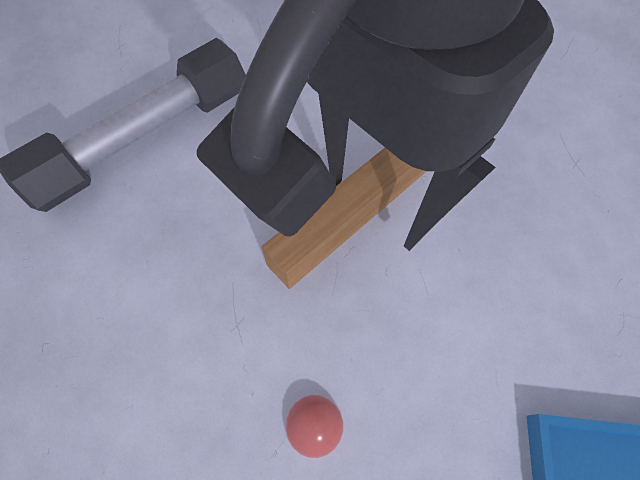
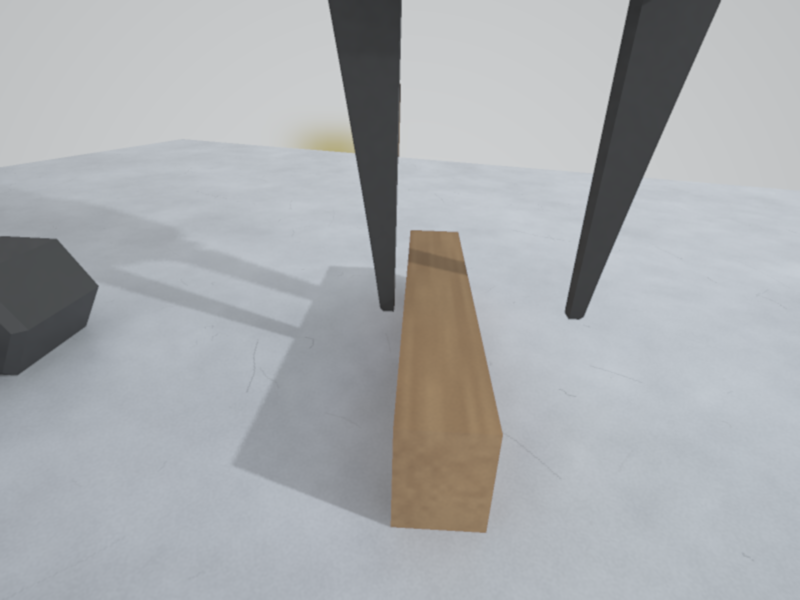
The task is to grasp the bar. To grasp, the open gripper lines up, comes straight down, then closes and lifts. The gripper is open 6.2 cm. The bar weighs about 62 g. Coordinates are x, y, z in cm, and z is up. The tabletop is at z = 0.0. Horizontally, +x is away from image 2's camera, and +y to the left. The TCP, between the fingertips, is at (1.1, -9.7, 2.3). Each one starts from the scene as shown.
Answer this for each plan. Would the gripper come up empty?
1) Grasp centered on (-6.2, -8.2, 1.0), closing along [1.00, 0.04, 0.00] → Yes
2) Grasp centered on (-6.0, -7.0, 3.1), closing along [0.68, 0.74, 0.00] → Yes
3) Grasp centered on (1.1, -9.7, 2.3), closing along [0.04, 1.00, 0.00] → No
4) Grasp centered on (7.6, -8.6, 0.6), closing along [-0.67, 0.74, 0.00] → Yes
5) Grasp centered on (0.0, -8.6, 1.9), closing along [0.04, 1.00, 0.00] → No
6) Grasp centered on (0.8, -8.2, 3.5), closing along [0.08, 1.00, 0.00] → Yes
